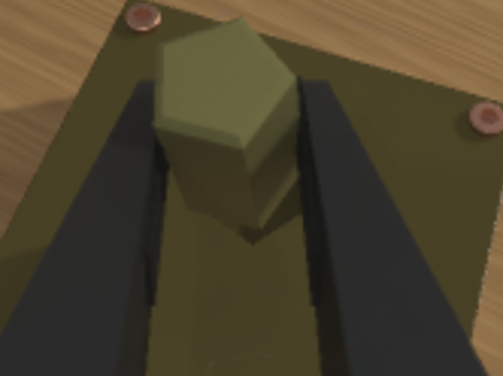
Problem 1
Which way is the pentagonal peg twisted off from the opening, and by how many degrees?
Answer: Counterclockwise, 19.5°

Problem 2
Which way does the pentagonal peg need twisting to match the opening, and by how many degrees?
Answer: Clockwise, 19.5°

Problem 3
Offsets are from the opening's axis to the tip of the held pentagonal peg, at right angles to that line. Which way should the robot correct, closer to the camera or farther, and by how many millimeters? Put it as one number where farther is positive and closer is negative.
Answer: +8.3 mm

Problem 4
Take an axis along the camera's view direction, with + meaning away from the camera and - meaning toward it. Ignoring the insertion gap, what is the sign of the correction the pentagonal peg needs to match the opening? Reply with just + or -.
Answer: +

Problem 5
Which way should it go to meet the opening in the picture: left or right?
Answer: Right

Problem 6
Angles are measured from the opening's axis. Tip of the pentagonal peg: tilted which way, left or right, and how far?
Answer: 5.3° to the right

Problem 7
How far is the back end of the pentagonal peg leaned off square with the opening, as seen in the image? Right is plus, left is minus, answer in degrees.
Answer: -5.3°

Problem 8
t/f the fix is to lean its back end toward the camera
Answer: false

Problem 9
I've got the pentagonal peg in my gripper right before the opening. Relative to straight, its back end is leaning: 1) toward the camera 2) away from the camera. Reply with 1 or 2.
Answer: 1
